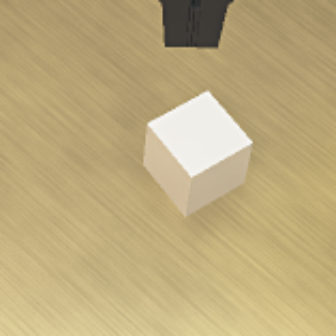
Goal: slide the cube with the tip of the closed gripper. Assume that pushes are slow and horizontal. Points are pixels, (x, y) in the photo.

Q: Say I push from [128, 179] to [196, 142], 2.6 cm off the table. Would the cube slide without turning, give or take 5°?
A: Yes.
